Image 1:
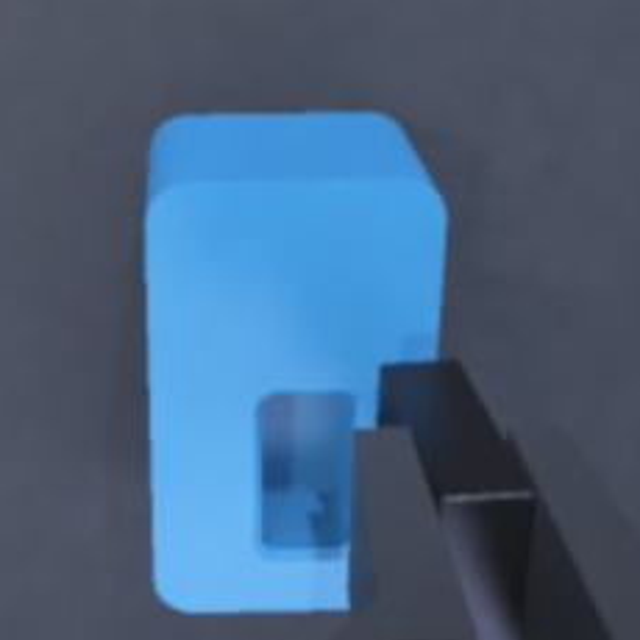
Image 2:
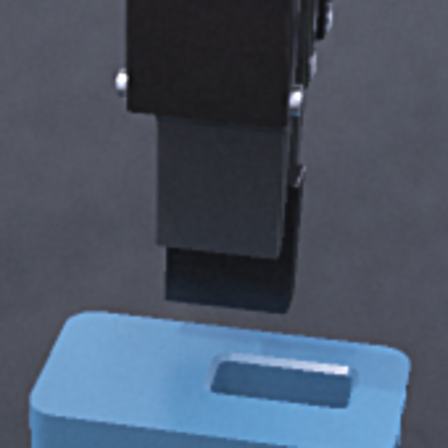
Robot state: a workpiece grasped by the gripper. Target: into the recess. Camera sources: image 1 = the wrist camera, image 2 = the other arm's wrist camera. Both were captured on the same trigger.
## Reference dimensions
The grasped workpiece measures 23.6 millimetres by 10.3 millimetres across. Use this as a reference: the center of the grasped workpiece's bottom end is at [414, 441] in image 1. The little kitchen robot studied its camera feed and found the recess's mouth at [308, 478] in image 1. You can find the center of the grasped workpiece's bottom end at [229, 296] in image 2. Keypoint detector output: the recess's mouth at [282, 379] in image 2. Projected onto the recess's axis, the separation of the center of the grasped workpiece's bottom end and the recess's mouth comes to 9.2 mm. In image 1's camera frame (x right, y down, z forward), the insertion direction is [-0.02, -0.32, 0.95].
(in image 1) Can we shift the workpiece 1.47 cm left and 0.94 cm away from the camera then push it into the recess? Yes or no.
No. Tilt the workpiece's tail end 3° left, pivoting on its leading end. Then make that move, and guide it straight in.
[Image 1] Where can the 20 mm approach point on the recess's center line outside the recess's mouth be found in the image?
[328, 588]
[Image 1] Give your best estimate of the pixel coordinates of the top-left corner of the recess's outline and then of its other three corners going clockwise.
[263, 398], [358, 396], [350, 553], [261, 555]
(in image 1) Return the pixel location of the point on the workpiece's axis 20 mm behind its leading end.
[464, 555]
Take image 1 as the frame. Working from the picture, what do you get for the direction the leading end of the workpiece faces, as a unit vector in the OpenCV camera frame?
[-0.08, -0.31, 0.95]
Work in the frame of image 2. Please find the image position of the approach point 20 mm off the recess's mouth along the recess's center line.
[290, 283]
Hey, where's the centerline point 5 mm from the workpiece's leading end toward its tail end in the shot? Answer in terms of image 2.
[230, 272]
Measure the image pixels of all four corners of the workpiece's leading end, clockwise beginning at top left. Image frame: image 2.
[174, 278], [294, 292], [286, 315], [163, 301]
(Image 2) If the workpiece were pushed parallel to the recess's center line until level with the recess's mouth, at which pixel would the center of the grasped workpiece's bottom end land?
[227, 339]
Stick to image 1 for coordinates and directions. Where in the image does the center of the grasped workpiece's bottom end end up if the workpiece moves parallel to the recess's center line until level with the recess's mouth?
[399, 398]
